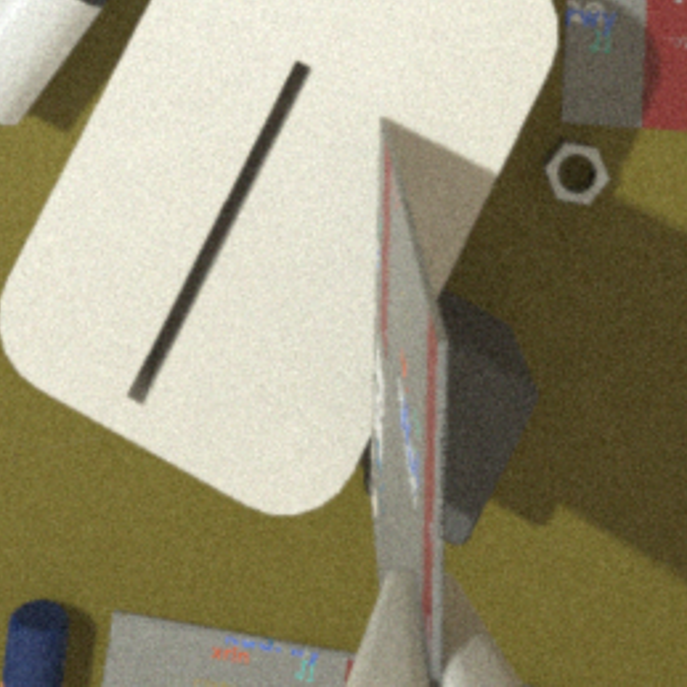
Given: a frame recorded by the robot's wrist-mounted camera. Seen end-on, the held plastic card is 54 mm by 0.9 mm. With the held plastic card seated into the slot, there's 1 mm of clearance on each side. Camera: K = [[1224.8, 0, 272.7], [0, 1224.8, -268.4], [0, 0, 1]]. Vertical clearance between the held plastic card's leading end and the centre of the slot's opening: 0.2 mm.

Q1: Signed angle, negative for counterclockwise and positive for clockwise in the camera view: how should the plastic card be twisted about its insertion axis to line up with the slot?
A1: 25°
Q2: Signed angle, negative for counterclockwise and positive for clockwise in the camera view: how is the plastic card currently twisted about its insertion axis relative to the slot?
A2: -25°
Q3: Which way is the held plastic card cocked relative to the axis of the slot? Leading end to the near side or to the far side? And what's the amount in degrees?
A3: 0 degrees
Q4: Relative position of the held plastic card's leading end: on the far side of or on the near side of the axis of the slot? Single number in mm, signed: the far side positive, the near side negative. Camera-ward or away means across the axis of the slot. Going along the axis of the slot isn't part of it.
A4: +9
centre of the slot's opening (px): (220, 230)
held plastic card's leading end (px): (378, 300)
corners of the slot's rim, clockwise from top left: (296, 59), (313, 68), (143, 406), (126, 396)
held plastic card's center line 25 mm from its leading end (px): (388, 370)
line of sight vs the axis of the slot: 17 degrees
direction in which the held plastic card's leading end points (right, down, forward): [0.03, 0.09, 1.00]
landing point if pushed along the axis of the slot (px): (377, 300)
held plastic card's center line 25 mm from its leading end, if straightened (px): (388, 370)
